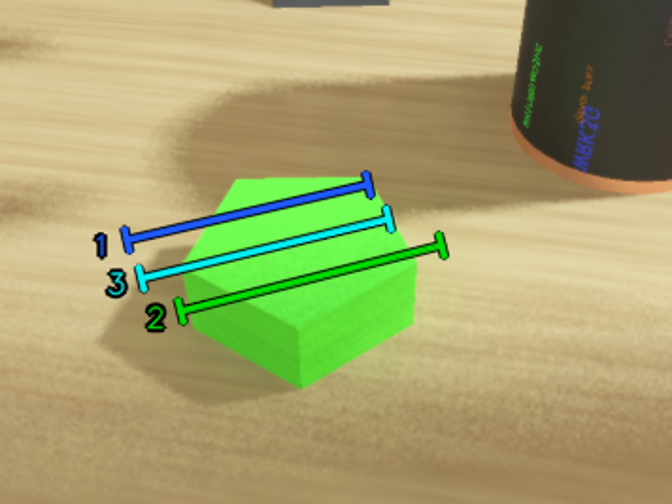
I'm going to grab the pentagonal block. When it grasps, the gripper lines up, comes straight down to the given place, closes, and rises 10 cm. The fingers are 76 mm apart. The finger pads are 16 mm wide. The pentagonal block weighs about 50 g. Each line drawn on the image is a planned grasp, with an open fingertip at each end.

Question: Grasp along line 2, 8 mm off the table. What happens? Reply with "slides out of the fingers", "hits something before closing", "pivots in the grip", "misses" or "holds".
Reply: holds
